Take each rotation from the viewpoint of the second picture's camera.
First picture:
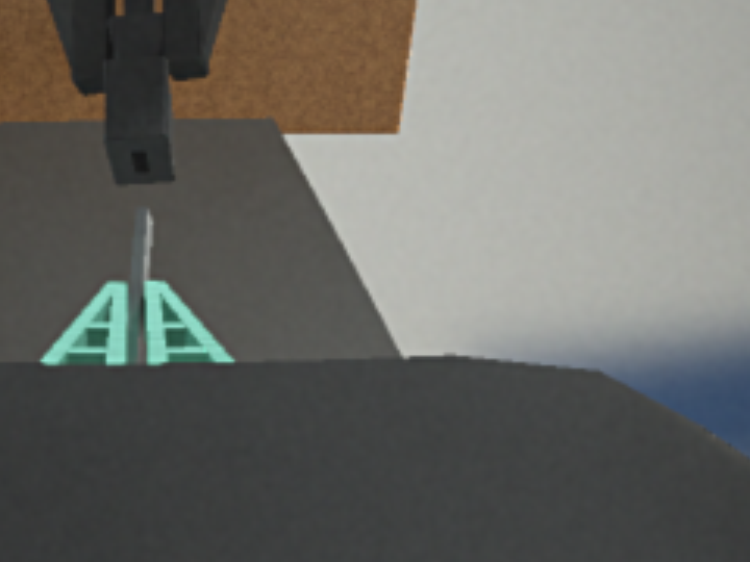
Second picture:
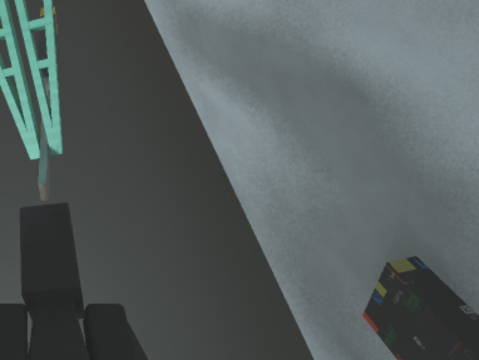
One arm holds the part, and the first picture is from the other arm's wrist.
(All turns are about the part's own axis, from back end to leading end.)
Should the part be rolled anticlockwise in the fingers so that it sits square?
no
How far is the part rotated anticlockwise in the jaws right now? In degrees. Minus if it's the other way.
9.4
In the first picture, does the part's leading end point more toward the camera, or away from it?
toward
